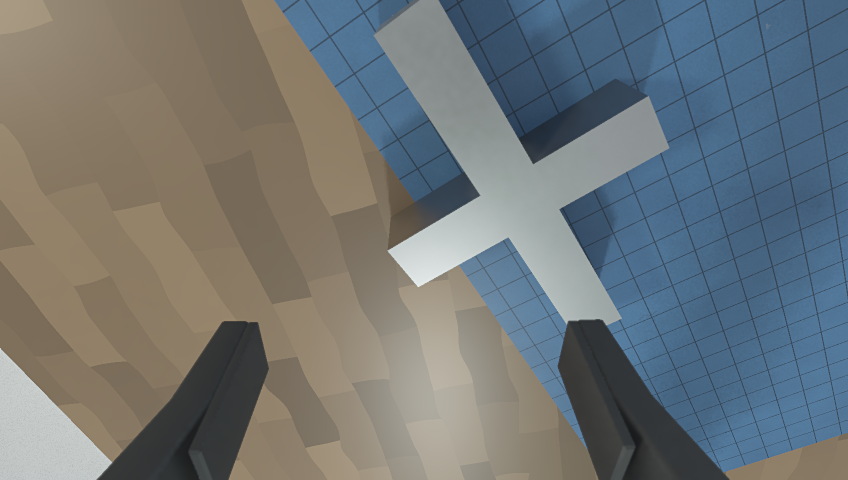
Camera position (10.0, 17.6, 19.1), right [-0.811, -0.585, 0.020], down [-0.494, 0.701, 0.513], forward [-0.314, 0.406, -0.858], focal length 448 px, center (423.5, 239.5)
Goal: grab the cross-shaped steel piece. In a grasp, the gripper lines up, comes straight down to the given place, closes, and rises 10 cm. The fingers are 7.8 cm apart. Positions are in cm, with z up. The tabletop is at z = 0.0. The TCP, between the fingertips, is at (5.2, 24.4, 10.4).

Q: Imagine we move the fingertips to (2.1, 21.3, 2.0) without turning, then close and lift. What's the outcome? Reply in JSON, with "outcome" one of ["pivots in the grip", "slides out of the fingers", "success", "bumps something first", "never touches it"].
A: {"outcome": "success"}

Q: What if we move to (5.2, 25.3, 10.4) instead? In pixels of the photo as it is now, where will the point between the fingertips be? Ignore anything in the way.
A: (395, 364)

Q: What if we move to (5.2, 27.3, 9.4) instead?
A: (360, 376)

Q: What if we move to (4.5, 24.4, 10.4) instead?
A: (435, 355)

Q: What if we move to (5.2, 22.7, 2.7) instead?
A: (439, 178)

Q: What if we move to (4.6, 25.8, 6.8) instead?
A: (406, 301)

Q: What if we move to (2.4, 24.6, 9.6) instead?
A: (486, 364)

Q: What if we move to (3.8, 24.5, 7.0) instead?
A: (445, 289)

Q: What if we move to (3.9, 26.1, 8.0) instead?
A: (417, 339)
